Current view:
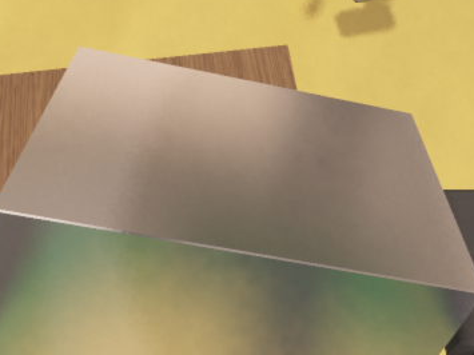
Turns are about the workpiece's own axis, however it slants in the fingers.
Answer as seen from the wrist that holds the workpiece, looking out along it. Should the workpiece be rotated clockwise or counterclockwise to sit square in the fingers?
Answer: counterclockwise
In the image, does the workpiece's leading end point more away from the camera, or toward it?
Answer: away
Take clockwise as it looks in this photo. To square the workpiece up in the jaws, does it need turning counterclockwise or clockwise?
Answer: counterclockwise
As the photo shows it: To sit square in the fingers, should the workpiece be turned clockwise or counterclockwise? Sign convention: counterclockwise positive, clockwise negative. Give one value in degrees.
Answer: 15
